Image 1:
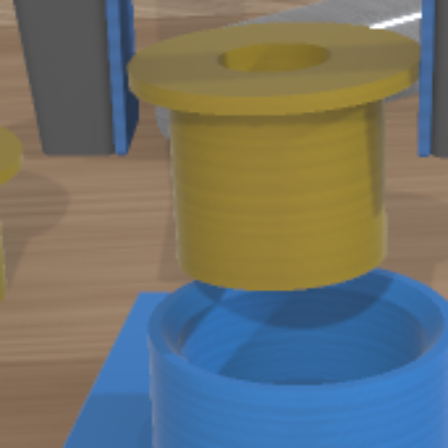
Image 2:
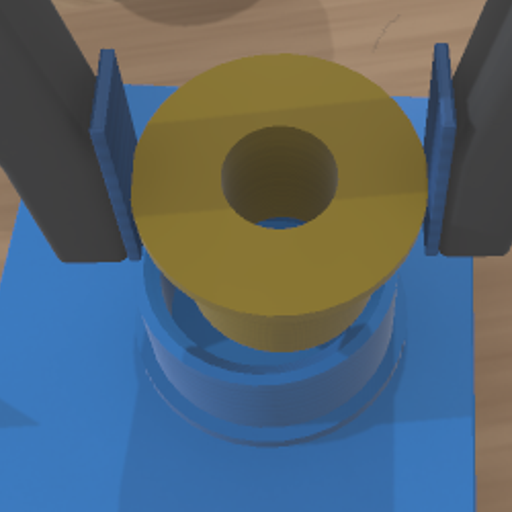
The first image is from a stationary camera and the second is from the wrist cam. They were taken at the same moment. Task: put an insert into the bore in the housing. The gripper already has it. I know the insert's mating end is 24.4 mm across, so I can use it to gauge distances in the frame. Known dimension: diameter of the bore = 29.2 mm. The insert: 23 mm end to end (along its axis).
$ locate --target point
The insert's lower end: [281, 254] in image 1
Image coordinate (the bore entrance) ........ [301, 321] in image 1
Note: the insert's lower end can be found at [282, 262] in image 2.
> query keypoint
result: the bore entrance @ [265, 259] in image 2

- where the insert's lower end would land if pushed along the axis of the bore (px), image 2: [284, 285]
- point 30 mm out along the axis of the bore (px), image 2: [251, 134]
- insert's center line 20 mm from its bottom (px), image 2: [280, 188]
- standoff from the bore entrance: 0.0067 m
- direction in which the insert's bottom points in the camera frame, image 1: [0.06, 0.87, 0.49]
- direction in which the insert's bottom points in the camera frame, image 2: [-0.02, 0.48, 0.88]
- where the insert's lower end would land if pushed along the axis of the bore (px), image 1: [282, 307]
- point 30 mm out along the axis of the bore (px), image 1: [300, 69]
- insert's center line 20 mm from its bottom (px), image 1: [275, 83]

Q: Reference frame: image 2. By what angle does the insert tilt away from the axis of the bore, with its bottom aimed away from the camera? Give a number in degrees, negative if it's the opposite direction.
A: 3.8

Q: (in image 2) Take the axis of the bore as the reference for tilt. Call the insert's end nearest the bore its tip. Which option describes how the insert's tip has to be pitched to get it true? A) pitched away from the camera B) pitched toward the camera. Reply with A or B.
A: B

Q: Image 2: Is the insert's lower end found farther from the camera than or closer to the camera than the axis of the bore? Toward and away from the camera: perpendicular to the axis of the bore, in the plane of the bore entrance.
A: closer

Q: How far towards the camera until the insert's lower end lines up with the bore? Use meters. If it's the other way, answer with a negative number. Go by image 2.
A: -0.0042
